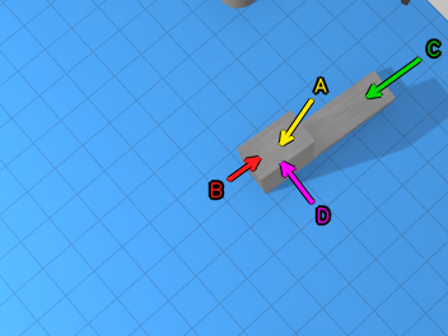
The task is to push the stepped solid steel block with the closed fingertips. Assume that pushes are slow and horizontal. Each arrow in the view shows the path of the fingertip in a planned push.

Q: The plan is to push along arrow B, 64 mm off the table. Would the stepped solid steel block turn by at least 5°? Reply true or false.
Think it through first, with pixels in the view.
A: The push goes from (229, 179) to (257, 158).
In the view, it goes mostly right.
The center of mass is at (291, 146). Projected to the push's height, it's at (290, 136).
The push's line passes through the center of mass.
Pushing right, through the center of mass, slides it with almost no turn.
Answer: false
